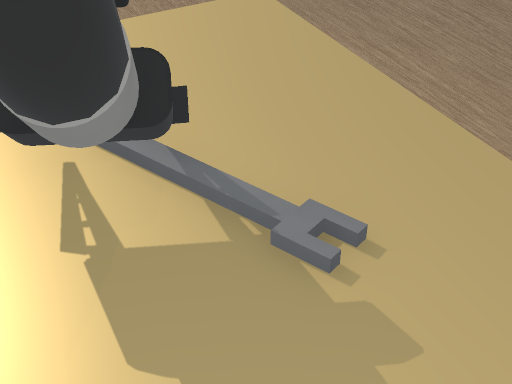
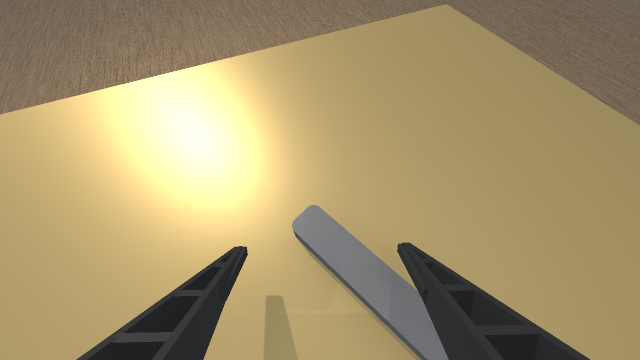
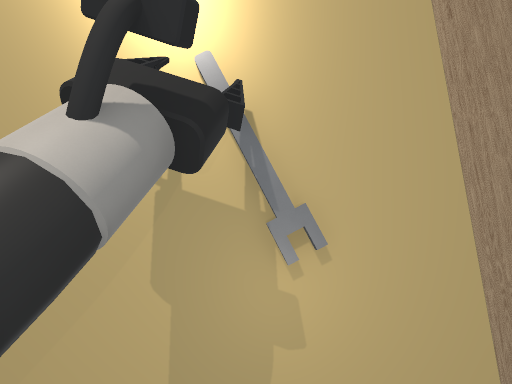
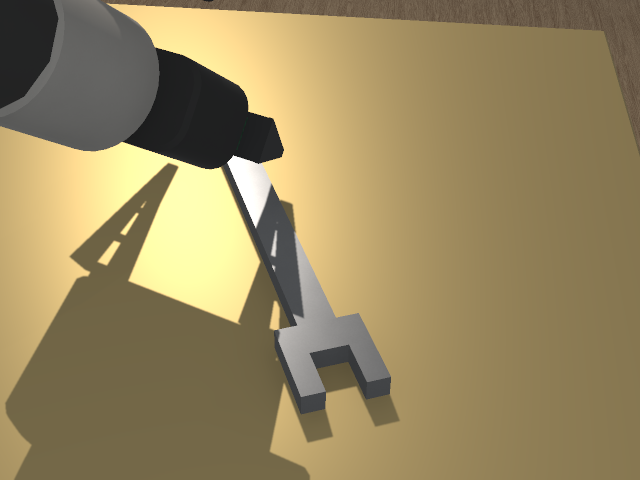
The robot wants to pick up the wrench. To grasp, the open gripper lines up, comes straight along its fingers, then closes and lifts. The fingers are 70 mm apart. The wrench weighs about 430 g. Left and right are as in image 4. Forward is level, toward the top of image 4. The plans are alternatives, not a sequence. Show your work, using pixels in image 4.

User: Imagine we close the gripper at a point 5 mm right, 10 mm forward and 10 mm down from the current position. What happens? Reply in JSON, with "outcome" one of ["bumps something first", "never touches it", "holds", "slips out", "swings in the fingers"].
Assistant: Open fingertips: (185, 124) and (284, 155)
Their height above the table: 9 mm
Way in: clear.
The fingers overlap it by 6 mm from their tips.
They meet a corner or a slope.
That's too steep for friction to hold.
Answer: {"outcome": "slips out"}

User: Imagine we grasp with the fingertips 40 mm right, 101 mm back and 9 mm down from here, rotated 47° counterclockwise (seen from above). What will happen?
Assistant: Open fingertips: (220, 268) and (350, 241)
Their height above the table: 10 mm
Way in: clear.
The fingers overlap it by 5 mm from their tips.
Width at the pads: 18 mm
Once gripped, the pads press on it head-on.
Weight: about 430 g
Center of mass: (282, 254)
The pads can hold that.
Answer: It's held firmly, and lifts cleanly.

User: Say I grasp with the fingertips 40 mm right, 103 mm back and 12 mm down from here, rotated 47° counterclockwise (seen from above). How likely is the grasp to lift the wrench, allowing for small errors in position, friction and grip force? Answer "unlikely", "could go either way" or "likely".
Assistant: Open fingertips: (220, 277) and (350, 250)
Their height above the table: 6 mm
Way in: clear.
The fingers overlap it by 10 mm from their tips.
Width at the pads: 18 mm
Once gripped, the pads press on it head-on.
Weight: about 430 g
Center of mass: (282, 254)
The pads can hold that.
Answer: likely
